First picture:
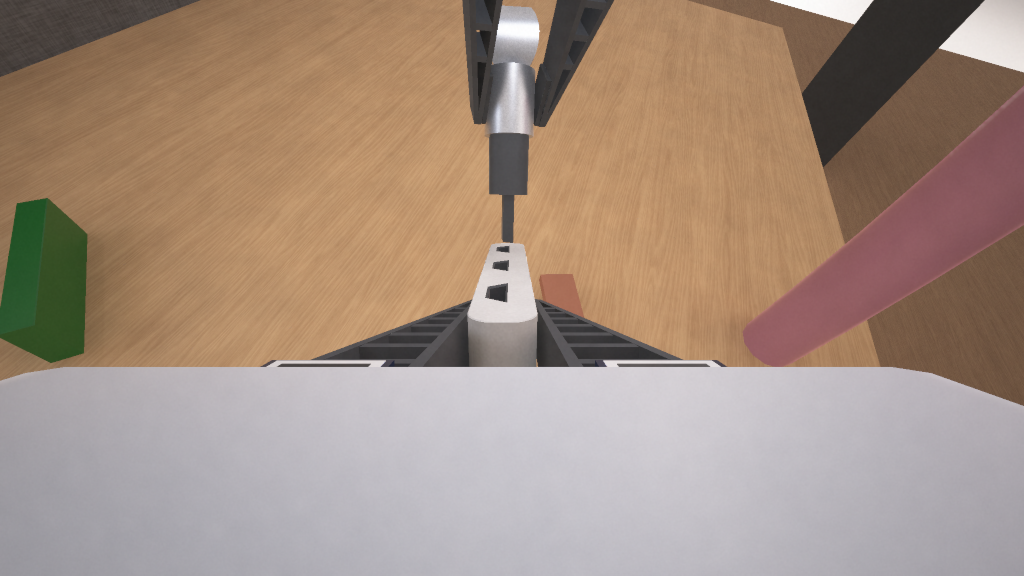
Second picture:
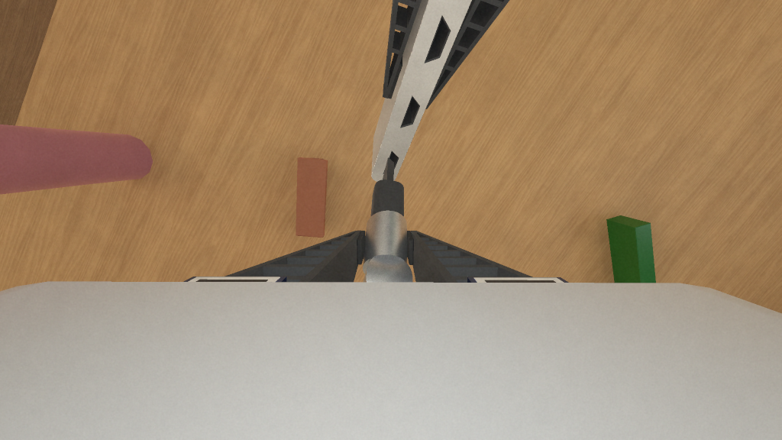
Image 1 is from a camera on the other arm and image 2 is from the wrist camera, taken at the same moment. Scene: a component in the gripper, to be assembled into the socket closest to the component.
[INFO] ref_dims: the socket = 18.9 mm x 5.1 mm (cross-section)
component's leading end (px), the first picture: (506, 240)
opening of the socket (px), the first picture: (502, 249)
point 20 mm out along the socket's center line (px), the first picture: (502, 208)
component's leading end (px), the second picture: (388, 167)
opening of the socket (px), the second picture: (391, 163)
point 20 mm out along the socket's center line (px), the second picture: (391, 185)
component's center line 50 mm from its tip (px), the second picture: (386, 229)
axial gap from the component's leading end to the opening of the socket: 4 mm
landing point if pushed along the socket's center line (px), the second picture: (388, 163)
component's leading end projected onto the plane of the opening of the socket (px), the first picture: (506, 248)
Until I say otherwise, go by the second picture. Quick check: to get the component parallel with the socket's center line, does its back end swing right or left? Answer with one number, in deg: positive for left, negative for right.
-1.2
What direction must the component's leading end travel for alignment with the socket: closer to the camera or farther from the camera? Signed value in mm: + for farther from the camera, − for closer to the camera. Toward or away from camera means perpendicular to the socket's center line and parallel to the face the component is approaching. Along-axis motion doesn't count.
0
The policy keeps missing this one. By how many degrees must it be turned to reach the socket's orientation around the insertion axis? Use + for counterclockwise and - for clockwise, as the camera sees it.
-4.8°
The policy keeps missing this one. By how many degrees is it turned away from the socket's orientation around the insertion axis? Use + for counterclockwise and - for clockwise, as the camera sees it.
4.8°
